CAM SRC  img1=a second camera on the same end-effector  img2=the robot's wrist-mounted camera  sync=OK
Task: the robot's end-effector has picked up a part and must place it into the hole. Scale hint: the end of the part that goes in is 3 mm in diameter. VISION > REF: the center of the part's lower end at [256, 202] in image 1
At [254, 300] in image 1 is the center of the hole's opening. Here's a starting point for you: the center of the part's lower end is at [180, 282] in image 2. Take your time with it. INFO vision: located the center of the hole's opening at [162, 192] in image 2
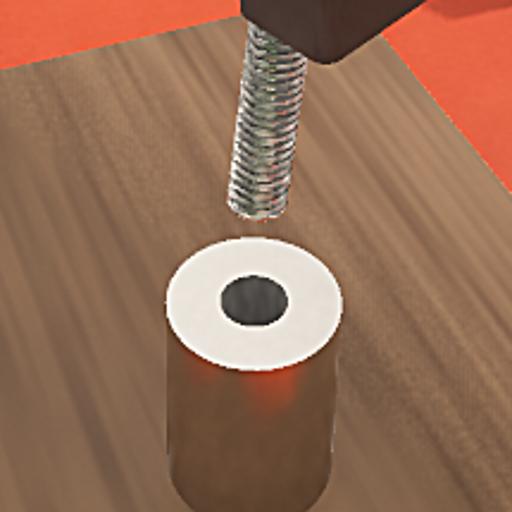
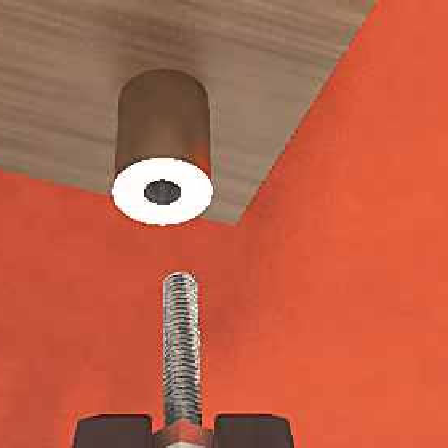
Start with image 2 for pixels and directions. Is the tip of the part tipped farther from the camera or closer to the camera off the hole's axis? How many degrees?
Farther, 6.5°
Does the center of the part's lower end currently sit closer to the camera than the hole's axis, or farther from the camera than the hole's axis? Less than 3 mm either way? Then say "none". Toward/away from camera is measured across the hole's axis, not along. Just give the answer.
none
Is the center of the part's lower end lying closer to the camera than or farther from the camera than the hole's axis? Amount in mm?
Farther, 1.6 mm
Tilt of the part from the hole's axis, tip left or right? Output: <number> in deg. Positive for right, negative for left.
-0.6
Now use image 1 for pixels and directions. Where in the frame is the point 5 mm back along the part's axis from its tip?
[268, 117]
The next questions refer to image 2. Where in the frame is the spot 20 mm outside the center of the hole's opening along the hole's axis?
[159, 392]
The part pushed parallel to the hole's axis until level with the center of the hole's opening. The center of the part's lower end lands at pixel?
[180, 203]
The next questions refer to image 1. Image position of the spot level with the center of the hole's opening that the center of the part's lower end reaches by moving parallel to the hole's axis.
[252, 334]
